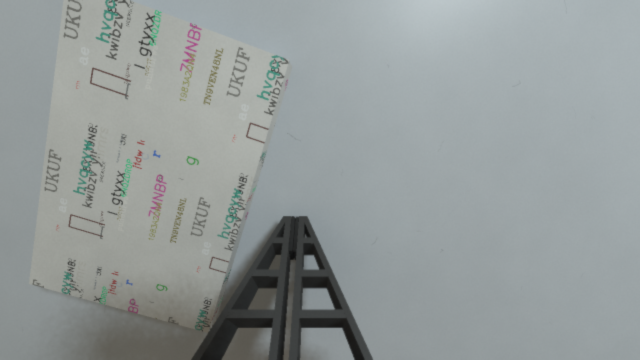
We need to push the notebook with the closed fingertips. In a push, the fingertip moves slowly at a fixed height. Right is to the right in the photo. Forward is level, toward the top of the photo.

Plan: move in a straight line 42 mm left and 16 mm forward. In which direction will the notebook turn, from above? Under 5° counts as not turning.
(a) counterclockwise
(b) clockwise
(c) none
c

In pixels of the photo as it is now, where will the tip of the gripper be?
(210, 190)

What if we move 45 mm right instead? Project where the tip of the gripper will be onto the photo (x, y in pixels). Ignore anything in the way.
(384, 221)

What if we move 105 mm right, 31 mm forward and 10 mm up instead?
(527, 162)
